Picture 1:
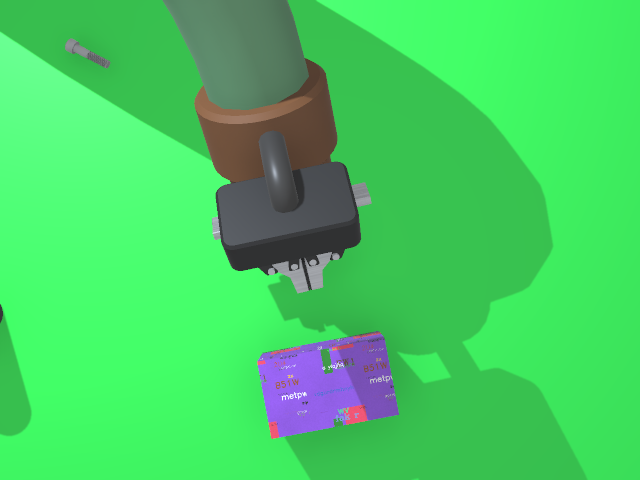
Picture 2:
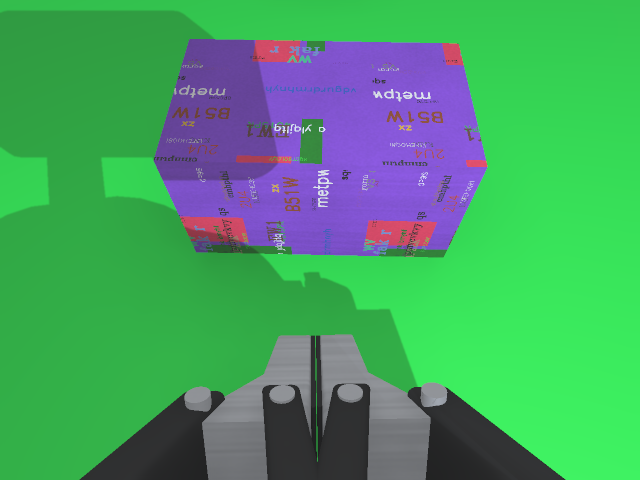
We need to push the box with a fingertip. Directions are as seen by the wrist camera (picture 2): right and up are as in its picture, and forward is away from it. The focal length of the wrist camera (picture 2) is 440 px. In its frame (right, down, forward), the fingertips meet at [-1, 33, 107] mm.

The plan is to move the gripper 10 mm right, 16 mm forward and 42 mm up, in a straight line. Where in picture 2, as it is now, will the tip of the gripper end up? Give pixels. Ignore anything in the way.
[352, 204]

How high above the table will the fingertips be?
28 mm

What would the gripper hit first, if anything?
The box

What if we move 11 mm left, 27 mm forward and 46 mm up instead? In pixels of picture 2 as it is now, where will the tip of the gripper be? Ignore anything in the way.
[282, 196]

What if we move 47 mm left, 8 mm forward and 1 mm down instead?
[137, 368]

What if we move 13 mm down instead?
[316, 425]
